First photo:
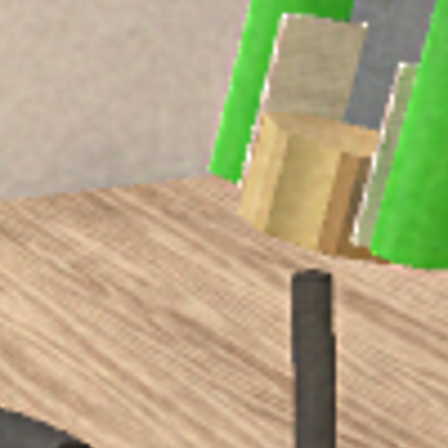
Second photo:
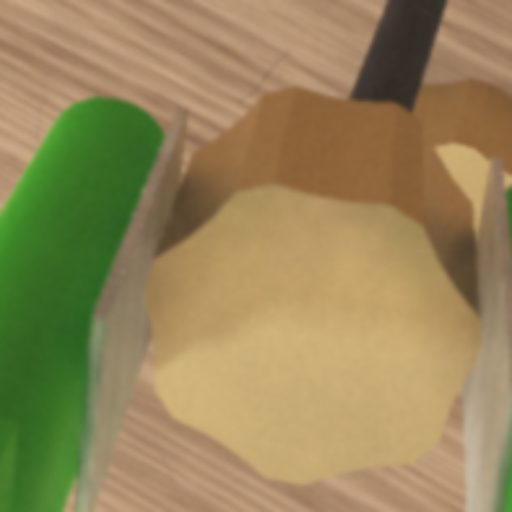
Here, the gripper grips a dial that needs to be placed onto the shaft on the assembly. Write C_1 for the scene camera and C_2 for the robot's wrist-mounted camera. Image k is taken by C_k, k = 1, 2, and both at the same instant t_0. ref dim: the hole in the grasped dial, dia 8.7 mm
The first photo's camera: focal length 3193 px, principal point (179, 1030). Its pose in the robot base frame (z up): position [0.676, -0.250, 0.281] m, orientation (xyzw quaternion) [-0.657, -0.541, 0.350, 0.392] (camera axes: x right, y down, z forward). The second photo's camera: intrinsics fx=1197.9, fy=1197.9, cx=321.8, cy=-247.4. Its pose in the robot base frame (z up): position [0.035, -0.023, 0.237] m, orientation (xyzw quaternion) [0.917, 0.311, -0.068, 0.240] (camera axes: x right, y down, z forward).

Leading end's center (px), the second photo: (325, 219)
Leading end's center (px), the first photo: (321, 236)
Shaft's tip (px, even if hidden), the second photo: (345, 203)
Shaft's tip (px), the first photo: (312, 273)
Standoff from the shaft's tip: 6.4 mm
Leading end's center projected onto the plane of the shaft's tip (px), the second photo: (340, 179)
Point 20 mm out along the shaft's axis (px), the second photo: (295, 345)
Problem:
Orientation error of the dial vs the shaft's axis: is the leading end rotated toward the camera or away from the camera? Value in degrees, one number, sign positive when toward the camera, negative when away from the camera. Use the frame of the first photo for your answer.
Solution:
1
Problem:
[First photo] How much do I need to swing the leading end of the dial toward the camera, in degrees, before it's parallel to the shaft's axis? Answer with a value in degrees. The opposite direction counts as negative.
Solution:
-1
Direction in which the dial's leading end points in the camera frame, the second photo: [0.09, -0.21, 0.97]
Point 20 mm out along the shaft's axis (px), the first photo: (310, 168)
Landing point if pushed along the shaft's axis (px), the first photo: (322, 269)
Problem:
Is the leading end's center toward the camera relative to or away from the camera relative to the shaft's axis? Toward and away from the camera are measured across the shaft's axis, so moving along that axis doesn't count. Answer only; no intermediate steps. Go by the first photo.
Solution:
Away
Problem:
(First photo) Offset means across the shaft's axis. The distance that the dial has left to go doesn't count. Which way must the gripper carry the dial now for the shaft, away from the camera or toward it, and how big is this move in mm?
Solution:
Toward the camera, 3.1 mm.
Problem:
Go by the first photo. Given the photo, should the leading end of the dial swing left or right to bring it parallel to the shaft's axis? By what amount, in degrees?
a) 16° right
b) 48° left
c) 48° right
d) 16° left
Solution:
a
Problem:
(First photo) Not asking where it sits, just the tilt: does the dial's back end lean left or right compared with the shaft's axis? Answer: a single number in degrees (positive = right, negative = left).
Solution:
16
